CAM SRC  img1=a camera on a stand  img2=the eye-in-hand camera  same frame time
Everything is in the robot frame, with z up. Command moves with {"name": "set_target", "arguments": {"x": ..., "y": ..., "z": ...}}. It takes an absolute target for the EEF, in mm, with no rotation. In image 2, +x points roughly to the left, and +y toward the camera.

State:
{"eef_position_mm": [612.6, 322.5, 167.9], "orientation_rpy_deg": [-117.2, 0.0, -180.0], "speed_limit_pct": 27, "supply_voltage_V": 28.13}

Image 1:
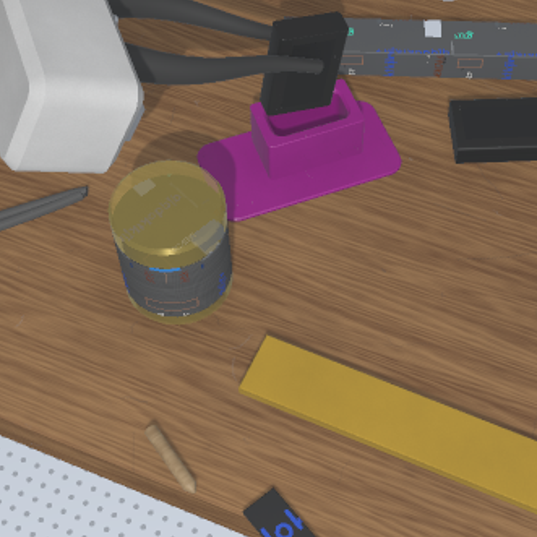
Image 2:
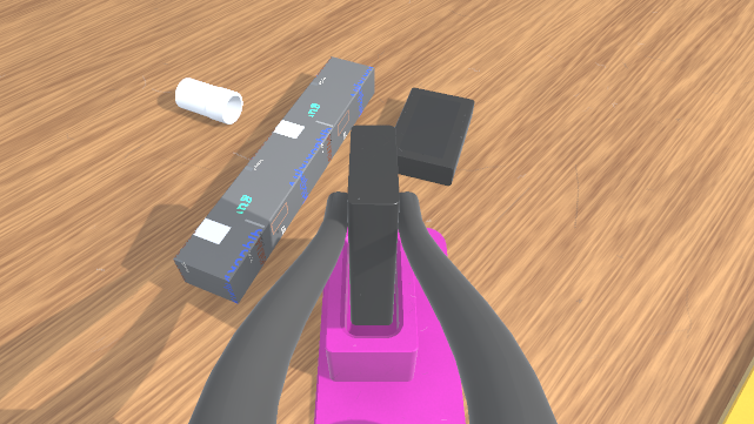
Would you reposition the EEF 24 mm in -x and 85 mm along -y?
{"name": "set_target", "arguments": {"x": 588.6, "y": 237.5, "z": 167.9}}
